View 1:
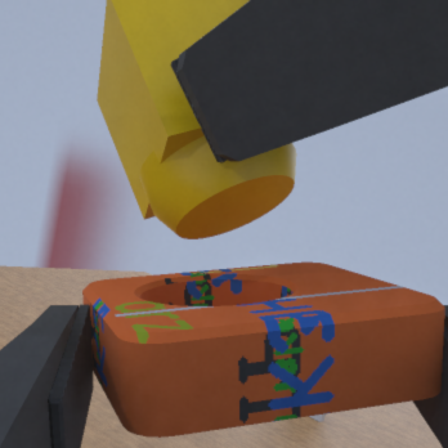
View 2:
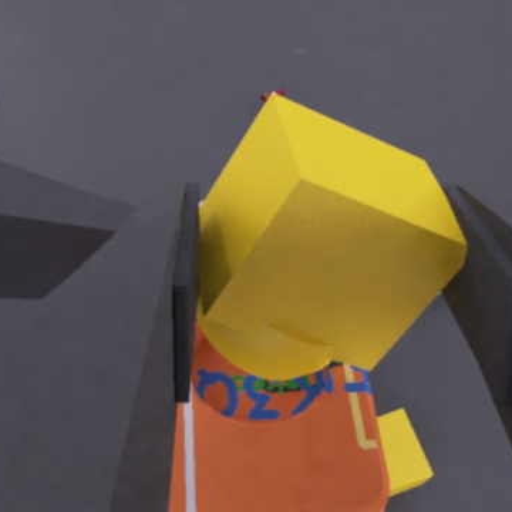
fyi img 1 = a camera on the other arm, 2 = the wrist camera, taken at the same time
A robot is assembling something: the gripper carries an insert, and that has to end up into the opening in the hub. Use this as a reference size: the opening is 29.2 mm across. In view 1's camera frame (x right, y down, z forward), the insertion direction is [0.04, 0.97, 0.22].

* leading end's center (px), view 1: [235, 209]
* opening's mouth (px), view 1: [215, 288]
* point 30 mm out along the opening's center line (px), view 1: [210, 126]
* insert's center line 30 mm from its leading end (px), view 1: [177, 74]
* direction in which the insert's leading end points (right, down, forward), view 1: [0.36, 0.91, -0.23]
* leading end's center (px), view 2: [251, 327]
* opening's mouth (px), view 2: [257, 353]
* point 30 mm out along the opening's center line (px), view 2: [262, 261]
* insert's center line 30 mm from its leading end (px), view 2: [341, 207]
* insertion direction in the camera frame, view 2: [0.00, 0.70, 0.71]
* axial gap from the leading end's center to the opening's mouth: 15.0 mm
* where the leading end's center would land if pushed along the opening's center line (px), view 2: [249, 370]
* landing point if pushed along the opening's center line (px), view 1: [236, 288]
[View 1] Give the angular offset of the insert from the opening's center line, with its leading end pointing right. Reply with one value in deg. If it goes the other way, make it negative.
21
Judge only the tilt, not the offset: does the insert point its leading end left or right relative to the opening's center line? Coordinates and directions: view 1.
right
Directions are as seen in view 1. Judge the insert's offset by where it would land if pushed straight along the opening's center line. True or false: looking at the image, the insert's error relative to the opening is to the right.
True
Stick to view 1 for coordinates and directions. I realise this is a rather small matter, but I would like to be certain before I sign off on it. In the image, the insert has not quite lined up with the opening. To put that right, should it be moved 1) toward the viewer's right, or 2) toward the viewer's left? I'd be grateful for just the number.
2
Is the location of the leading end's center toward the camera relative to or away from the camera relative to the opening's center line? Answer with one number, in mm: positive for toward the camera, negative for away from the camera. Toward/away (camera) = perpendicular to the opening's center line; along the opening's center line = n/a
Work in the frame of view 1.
0.5
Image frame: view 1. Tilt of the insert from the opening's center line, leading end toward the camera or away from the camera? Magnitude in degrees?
toward, 25°
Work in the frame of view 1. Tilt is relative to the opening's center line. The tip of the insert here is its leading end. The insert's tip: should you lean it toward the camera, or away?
away
